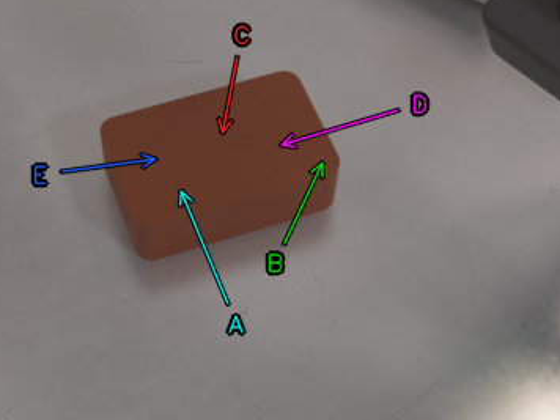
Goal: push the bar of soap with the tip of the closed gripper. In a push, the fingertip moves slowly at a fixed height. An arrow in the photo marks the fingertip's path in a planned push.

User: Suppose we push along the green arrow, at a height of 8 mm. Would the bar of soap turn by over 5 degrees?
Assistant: Yes.
